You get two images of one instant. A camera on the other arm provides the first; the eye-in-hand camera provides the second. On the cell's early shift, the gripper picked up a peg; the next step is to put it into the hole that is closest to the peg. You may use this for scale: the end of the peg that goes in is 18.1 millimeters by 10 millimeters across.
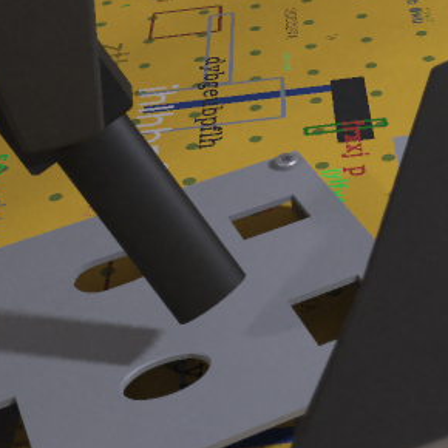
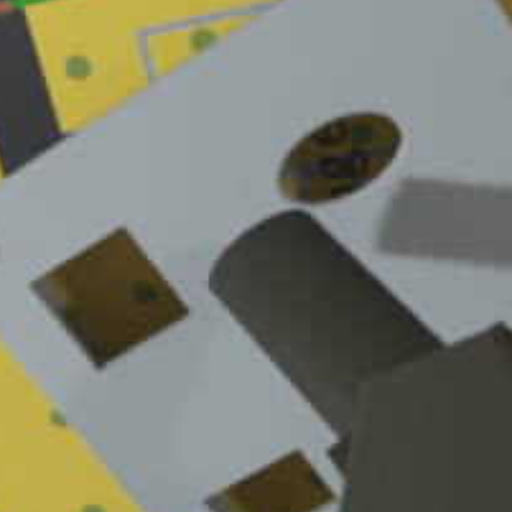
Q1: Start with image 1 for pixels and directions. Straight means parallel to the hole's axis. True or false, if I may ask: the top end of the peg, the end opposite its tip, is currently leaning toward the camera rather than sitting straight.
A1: False
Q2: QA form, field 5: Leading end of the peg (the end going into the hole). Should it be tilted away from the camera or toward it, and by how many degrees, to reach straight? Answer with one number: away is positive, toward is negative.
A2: 19.3°
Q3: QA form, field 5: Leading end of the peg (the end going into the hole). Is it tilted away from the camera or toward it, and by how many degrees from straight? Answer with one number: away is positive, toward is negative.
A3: -19.3°
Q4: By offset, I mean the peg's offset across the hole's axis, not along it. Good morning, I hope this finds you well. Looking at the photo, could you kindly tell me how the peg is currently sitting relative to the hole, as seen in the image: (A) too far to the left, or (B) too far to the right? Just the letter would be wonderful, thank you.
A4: B
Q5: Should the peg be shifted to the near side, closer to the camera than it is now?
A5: Yes
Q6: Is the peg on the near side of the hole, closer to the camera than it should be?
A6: No
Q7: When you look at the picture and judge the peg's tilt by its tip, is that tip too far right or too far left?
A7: The tip is too far right.
